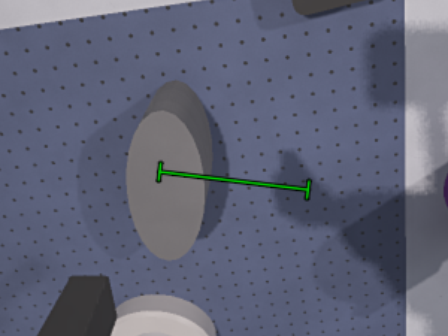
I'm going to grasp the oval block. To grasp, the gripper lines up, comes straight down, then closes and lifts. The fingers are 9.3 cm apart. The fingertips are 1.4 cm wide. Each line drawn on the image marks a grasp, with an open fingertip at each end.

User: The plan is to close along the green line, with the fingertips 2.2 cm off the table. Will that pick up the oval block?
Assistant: No
